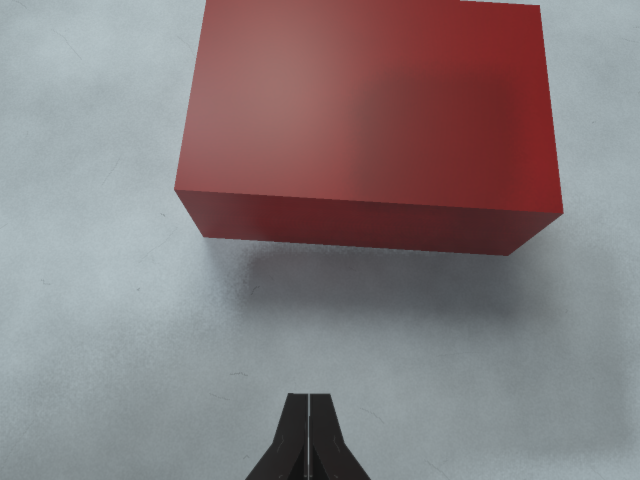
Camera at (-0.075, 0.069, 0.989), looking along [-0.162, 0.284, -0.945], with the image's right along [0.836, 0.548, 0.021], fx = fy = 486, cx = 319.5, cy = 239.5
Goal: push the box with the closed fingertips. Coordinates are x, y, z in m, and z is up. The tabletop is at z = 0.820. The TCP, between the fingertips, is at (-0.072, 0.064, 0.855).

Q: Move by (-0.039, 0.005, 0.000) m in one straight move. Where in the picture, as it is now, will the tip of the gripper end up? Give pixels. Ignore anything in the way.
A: (200, 332)

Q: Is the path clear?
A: Yes.
